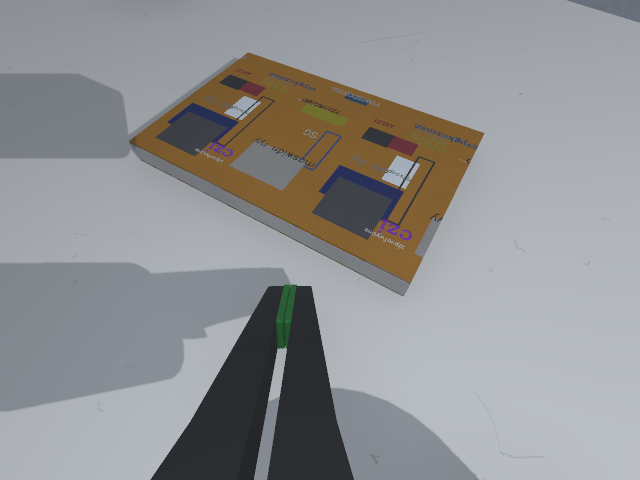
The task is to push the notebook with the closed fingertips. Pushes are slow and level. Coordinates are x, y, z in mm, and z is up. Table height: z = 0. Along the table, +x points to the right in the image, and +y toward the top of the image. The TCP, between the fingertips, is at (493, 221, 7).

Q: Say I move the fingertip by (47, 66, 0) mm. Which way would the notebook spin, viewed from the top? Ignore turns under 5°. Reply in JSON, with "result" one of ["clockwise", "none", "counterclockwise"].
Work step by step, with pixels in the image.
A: The push goes from (290, 296) to (402, 158).
In the image, it goes mostly up.
The center of mass is at (308, 147).
The push's line passes right of the center of mass.
Pushing up, right of the center of mass, turns it counterclockwise.
Answer: {"result": "counterclockwise"}

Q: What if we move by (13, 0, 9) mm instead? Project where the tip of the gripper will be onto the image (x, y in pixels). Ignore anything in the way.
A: (327, 285)
